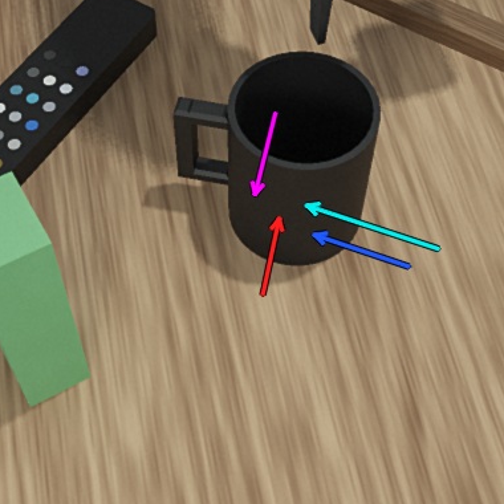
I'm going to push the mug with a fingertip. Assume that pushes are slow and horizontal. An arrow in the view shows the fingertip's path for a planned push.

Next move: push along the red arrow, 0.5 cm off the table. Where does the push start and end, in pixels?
From [262, 294] to [279, 218]

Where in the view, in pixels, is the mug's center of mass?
[286, 167]

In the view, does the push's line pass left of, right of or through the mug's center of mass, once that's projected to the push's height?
Through it

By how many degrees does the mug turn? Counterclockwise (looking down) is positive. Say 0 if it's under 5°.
0
